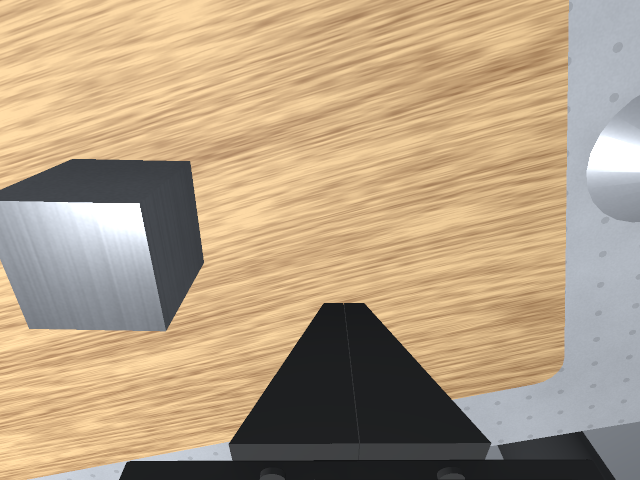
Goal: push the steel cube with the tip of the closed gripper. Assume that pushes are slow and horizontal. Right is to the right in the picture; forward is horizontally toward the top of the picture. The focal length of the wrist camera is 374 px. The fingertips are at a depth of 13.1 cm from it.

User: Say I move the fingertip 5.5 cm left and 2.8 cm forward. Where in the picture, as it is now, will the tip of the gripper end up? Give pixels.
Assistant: [170, 237]

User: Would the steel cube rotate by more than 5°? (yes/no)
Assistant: no
